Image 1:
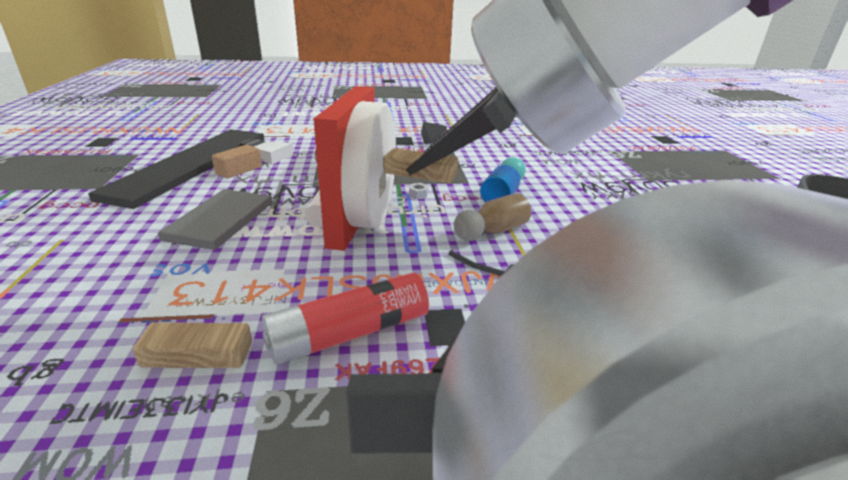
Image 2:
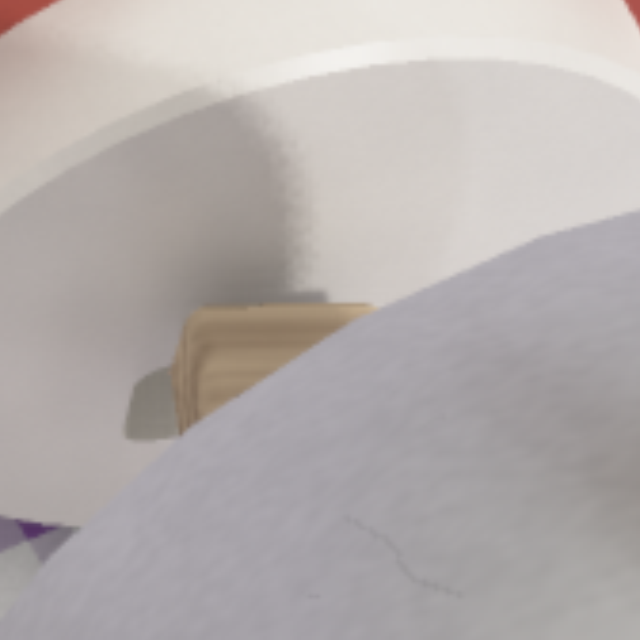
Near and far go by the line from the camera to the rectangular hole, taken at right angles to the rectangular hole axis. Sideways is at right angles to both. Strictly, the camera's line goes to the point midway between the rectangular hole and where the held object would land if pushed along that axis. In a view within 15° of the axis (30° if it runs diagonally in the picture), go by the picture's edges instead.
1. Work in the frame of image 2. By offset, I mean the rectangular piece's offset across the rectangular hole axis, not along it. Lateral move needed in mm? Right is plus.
-6 mm
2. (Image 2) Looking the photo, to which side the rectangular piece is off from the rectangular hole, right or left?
Right
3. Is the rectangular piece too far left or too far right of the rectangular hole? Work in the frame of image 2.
right
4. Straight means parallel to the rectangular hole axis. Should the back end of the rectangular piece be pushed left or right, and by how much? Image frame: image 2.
Right, 8°
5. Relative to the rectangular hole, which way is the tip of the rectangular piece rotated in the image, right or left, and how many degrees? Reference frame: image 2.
Right, 8 degrees
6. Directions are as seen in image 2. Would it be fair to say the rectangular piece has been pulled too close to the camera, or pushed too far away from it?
pulled
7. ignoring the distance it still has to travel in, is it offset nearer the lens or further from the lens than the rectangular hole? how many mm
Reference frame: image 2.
nearer the lens, 14 mm
